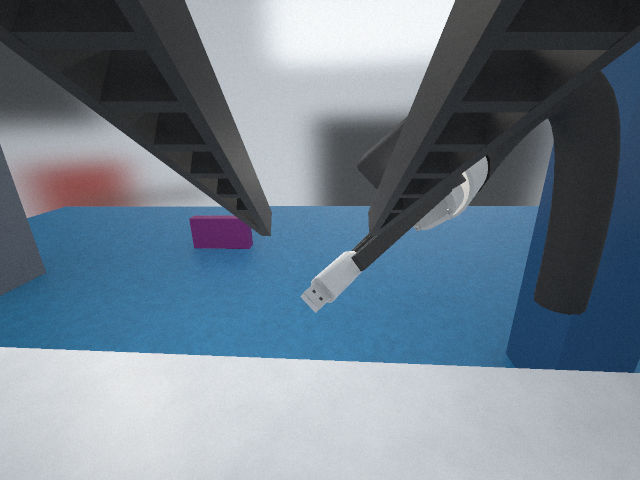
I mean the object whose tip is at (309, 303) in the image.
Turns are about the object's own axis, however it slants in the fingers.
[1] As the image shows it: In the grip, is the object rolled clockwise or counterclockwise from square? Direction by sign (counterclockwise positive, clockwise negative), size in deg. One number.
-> +12.4
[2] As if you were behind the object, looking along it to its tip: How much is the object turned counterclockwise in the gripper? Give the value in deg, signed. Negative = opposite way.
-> -12.4
